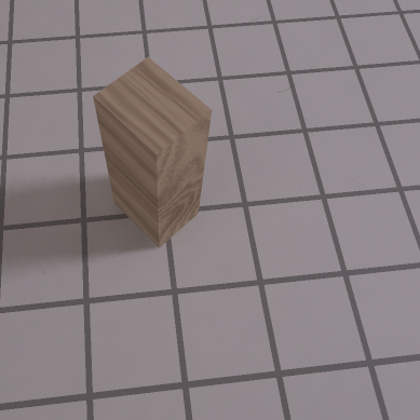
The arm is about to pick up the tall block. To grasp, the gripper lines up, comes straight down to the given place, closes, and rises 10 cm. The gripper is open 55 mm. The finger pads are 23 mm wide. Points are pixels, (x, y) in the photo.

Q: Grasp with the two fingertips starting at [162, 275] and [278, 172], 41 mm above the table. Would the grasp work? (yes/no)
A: no
